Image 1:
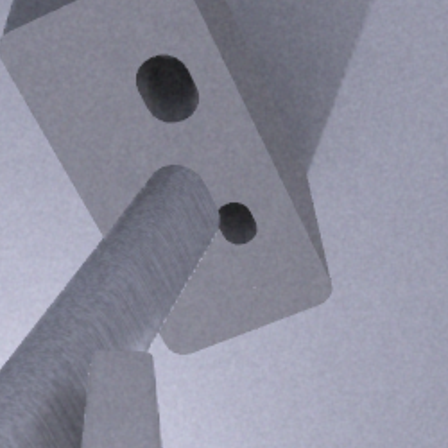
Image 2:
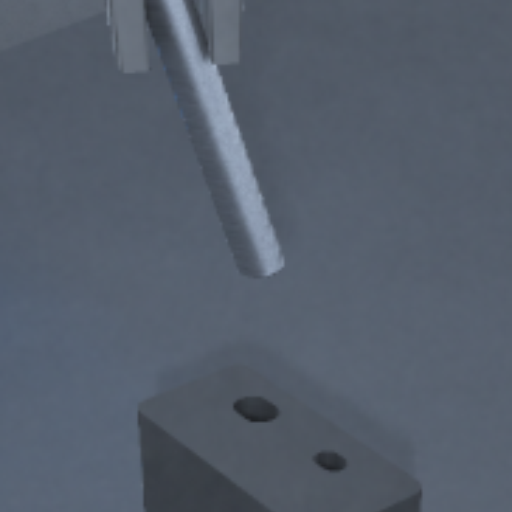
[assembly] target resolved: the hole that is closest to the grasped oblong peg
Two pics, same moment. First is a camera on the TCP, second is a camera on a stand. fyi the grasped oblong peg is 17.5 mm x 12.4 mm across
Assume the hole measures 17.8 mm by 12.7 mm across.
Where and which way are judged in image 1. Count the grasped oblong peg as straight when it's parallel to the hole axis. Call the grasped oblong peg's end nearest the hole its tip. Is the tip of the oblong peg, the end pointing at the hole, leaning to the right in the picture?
Yes

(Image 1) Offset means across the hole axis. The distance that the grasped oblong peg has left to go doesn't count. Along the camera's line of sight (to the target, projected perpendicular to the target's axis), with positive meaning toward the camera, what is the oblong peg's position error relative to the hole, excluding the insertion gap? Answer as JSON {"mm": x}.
{"mm": -0.9}

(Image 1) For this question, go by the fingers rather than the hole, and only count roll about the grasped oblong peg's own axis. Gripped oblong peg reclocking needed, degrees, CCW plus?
-29°

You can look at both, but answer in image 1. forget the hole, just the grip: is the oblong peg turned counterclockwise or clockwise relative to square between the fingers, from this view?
counterclockwise

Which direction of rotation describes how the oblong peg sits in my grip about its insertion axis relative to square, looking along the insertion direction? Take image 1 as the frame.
Counterclockwise

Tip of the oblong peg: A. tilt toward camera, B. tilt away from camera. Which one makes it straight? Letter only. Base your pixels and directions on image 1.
A

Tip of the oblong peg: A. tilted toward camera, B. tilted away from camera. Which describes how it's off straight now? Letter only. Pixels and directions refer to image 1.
B

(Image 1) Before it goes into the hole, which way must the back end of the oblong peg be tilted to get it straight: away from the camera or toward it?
The back end must be tilted 6° away from the camera.

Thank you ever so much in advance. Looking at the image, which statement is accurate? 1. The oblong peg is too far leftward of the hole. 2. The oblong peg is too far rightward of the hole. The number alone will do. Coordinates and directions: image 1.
2

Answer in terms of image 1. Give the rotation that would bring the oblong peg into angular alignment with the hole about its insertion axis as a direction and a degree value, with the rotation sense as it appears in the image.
clockwise 3 deg
